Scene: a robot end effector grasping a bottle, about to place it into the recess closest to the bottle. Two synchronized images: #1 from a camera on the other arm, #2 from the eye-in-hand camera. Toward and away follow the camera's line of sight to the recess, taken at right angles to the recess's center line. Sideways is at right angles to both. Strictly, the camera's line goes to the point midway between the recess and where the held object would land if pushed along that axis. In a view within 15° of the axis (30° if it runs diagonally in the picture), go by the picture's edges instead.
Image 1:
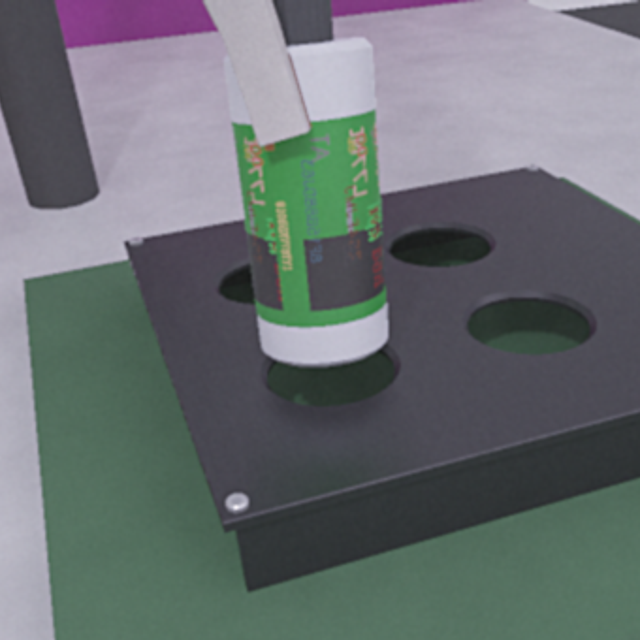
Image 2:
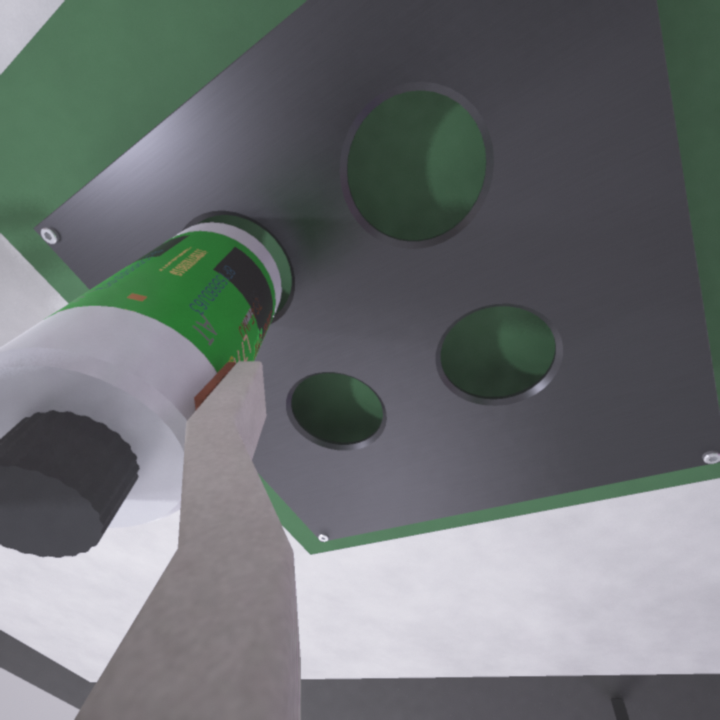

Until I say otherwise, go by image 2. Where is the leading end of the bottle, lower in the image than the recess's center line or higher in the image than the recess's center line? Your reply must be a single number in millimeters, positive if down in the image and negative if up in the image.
-0.9
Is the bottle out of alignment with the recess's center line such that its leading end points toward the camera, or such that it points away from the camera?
away
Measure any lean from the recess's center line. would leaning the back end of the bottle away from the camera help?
yes
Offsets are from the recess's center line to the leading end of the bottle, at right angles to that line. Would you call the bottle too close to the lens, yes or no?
Yes
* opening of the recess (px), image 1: (330, 366)
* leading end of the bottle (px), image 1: (325, 343)
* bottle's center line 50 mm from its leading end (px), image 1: (310, 189)
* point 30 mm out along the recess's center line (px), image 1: (324, 285)
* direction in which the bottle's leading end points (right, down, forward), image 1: [0.08, 0.87, 0.48]
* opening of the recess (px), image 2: (234, 274)
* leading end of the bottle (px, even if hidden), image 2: (224, 280)
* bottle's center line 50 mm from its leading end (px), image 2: (169, 347)
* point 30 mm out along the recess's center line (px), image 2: (197, 309)
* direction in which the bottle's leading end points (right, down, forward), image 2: [0.00, -0.51, 0.86]
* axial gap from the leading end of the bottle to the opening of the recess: 8.8 mm
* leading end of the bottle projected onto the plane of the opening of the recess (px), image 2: (234, 271)
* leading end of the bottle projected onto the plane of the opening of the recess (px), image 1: (327, 366)
